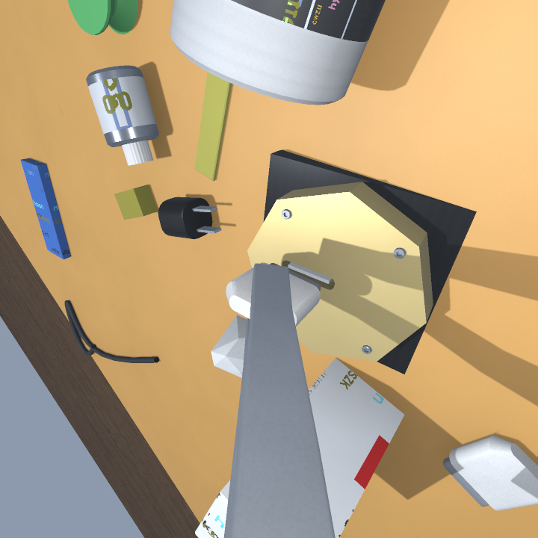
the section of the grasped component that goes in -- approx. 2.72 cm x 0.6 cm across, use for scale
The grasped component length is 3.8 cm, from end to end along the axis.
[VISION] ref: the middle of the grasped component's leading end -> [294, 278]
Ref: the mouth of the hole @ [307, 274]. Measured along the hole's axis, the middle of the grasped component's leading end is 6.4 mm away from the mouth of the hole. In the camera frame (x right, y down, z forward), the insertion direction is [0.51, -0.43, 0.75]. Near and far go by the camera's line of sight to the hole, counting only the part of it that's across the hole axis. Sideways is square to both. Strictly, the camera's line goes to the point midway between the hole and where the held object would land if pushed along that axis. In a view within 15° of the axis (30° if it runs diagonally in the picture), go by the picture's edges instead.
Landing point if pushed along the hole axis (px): [300, 272]
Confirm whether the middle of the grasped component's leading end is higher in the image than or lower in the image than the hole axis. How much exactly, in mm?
3 mm higher
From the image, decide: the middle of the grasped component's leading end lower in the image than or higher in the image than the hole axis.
Higher
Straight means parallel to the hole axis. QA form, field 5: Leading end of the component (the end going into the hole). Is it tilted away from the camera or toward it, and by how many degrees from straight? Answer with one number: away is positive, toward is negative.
6°
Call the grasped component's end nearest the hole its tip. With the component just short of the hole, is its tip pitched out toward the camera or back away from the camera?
Back away from the camera
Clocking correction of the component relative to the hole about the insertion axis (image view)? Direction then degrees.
CCW 3 deg
